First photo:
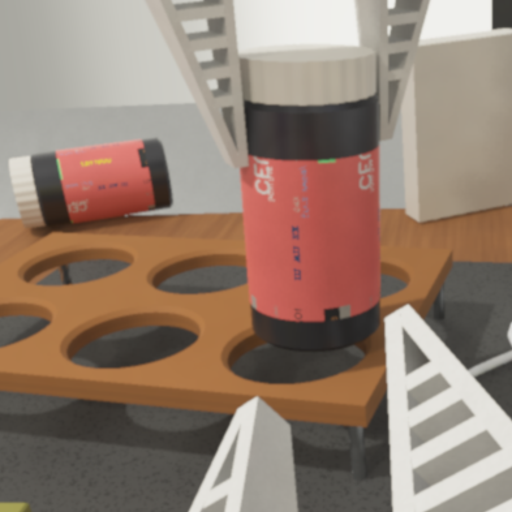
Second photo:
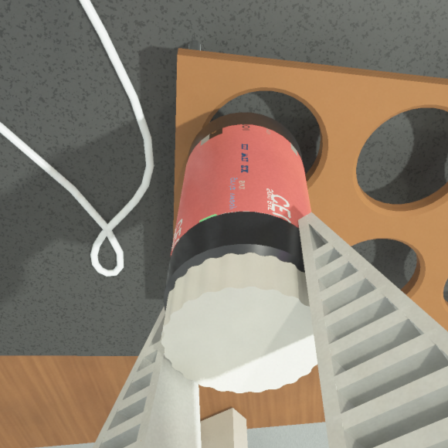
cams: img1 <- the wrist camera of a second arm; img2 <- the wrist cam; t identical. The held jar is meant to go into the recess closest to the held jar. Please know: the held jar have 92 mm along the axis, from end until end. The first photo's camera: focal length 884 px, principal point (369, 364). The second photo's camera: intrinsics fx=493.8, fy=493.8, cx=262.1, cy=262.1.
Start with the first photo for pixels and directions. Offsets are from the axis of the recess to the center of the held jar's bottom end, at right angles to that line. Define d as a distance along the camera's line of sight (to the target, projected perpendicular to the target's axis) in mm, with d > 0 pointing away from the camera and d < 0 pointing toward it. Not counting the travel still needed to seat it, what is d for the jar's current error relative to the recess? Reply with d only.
-1.5
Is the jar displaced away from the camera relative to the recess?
No
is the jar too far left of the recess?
no
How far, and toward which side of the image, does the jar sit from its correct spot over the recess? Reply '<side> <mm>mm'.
right 7.8mm
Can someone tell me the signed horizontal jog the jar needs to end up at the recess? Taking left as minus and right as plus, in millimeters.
-7.8 mm
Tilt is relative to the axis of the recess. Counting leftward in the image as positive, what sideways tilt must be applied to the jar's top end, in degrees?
3°
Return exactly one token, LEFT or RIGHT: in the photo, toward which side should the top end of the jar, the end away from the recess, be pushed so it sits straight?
LEFT
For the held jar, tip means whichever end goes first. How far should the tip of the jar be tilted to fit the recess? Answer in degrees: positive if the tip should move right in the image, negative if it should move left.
+3°
